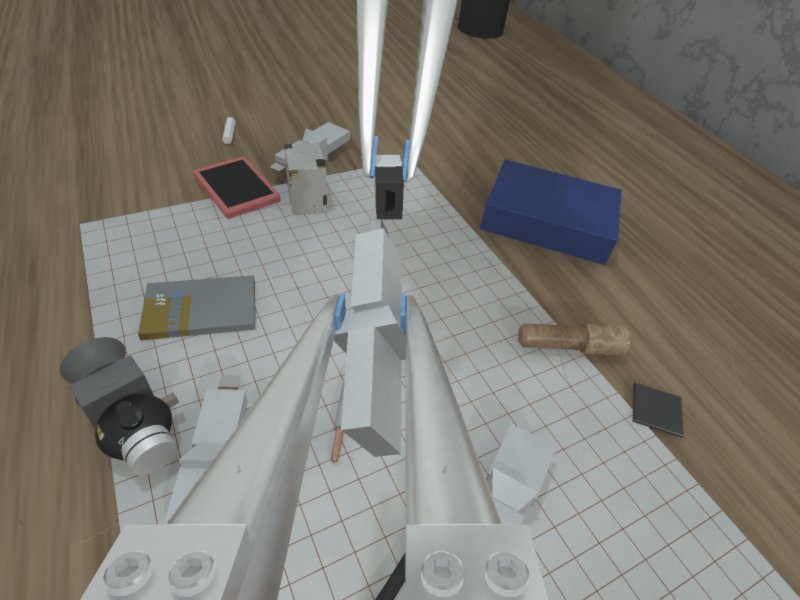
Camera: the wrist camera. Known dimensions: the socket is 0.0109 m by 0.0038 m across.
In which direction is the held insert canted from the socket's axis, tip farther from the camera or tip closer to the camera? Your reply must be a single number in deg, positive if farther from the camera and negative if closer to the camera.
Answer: -14
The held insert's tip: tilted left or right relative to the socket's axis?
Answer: right
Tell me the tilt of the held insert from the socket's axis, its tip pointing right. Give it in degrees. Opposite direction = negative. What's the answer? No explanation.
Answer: 6
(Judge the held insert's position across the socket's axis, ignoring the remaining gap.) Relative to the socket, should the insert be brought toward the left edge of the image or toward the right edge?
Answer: It should be brought toward the right edge.
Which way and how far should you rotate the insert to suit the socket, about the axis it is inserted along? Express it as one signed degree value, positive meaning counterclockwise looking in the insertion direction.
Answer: -22°
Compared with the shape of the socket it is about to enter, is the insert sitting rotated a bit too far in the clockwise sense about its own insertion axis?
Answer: No
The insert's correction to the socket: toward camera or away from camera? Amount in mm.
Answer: Toward camera, 2.9 mm.
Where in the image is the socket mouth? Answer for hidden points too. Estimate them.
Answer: [390, 201]
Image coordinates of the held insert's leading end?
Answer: [380, 224]
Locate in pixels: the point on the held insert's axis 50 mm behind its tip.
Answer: [376, 338]
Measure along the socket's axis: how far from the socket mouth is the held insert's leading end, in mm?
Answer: 11.8 mm
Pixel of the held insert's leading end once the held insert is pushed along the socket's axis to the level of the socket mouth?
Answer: [379, 208]
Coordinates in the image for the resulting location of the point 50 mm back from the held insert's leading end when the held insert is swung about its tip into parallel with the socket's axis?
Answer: [388, 313]
